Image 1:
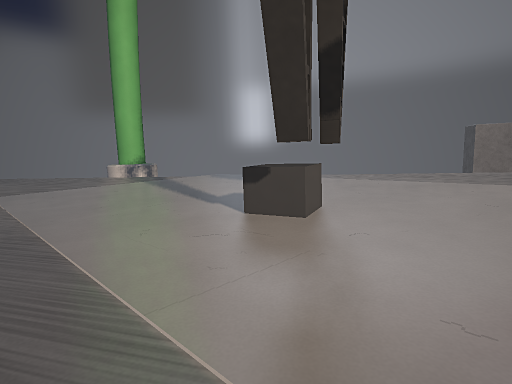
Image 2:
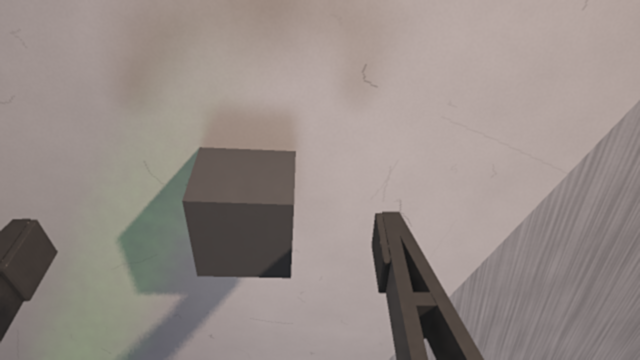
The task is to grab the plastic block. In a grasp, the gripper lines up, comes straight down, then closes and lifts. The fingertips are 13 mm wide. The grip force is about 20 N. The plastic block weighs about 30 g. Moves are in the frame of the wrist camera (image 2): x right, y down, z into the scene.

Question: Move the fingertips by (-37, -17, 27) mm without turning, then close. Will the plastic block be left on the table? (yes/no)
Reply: yes
